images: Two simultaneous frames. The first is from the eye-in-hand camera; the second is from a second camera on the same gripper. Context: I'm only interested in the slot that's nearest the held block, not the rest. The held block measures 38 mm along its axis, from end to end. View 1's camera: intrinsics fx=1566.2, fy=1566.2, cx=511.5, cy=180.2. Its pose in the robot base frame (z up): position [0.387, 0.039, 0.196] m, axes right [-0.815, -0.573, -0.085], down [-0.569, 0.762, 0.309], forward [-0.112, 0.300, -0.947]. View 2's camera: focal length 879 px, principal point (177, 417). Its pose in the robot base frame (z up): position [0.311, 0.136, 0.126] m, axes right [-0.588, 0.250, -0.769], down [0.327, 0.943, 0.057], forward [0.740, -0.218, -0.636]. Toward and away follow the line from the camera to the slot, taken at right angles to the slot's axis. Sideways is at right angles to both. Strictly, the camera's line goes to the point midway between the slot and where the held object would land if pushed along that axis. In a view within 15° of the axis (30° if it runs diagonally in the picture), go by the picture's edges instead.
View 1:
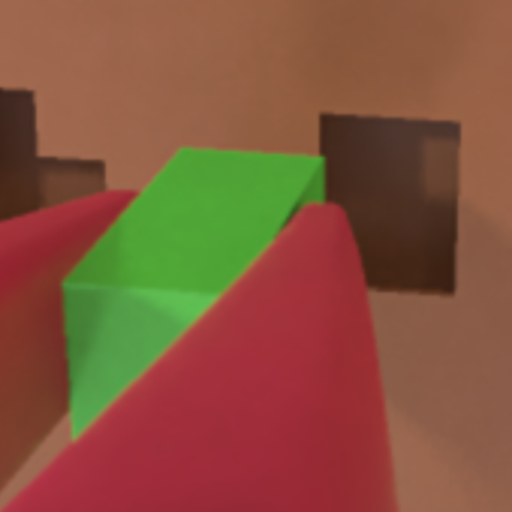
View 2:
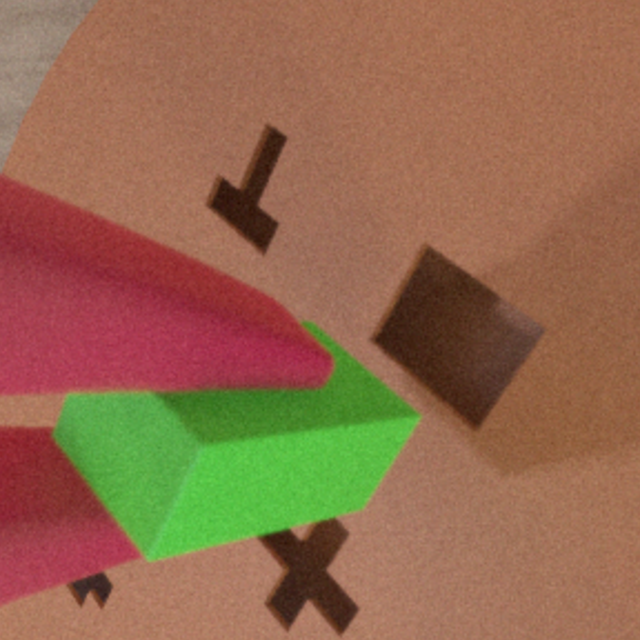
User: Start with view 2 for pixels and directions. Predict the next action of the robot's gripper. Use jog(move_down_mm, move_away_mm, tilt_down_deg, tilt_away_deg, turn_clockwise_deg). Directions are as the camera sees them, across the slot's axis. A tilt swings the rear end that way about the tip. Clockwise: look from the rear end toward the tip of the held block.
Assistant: jog(-10.2, -8.0, -1, 2, 0)
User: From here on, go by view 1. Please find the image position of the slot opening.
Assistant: (388, 206)
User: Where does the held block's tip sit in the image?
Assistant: (254, 241)
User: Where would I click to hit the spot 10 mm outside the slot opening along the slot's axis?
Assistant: (374, 234)
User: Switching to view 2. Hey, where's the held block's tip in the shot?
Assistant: (337, 413)
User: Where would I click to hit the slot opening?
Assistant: (449, 335)
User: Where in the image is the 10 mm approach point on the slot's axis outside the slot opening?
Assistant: (406, 335)
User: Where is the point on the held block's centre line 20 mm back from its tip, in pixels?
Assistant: (234, 426)
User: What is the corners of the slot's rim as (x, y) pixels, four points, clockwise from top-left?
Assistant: (424, 241), (546, 329), (475, 433), (368, 340)
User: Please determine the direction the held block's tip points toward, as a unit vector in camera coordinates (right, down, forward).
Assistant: [0.75, -0.08, 0.66]
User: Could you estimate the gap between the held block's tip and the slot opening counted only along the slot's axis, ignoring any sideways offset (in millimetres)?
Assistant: 15.1
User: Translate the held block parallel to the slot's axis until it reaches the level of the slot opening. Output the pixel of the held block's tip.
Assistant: (404, 408)
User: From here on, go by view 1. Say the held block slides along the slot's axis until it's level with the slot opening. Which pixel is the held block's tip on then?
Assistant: (284, 198)
